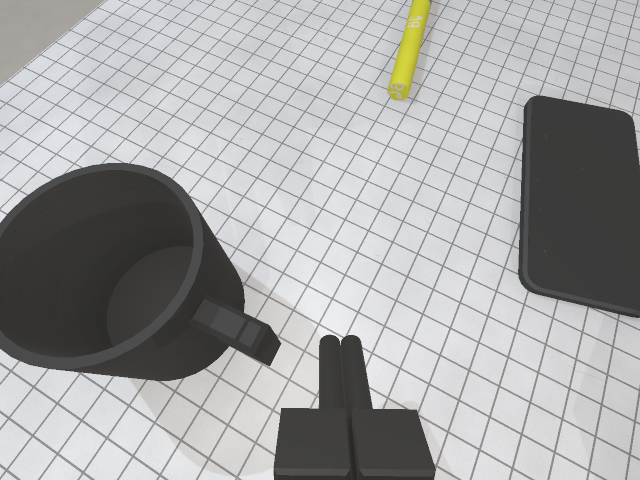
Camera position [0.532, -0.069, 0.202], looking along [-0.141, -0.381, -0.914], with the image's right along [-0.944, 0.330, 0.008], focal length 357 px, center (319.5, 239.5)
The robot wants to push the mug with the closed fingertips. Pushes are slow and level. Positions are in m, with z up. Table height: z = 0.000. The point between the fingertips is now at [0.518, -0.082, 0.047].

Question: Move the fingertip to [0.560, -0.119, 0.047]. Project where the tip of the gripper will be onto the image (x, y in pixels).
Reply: [221, 302]

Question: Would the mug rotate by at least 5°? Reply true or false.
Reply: false
